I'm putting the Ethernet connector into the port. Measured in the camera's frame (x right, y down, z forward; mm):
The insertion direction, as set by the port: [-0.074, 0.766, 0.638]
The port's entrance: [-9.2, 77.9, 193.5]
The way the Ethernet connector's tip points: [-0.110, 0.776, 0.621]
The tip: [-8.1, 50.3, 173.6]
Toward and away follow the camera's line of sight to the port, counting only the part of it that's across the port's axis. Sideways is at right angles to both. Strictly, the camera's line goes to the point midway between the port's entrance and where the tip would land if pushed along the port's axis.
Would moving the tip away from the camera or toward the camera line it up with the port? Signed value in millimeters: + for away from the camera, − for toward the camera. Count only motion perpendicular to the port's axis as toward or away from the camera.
-2.4
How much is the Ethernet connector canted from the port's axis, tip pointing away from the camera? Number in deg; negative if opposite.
-1
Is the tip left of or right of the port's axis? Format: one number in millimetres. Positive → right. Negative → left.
-1.5
